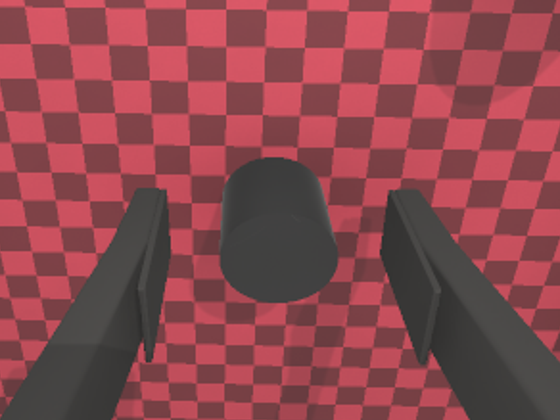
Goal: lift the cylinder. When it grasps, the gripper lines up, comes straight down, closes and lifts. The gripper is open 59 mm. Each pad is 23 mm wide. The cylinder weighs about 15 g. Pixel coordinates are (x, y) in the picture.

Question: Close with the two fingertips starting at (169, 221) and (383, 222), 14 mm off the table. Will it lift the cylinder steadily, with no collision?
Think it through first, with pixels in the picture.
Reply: Way in: clear.
The fingers overlap it by 8 mm from their tips.
Width at the pads: 30 mm
Once gripped, the pads press on it head-on.
Weight: about 15 g
Center of mass: (275, 227), 5 mm horizontally from the middle of where it's gripped
The pads can hold that.
Answer: Yes.
